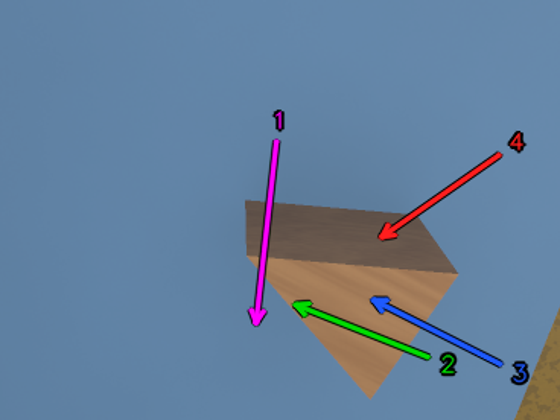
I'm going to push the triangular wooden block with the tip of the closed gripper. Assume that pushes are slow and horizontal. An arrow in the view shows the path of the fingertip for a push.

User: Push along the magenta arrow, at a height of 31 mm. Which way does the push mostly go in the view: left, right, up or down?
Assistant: down

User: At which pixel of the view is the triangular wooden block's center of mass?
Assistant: (346, 276)

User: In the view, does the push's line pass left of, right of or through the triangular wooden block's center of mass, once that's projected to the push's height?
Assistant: Left of it

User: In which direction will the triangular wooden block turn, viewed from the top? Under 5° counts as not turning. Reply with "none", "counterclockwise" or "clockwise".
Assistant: counterclockwise
